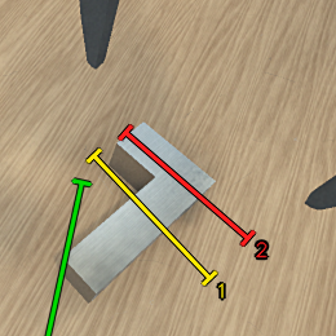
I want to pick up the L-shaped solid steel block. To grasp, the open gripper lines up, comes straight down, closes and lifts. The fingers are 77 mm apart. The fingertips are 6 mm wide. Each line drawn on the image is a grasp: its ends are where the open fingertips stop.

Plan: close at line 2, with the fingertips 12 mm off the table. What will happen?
It's held firmly, and lifts cleanly.
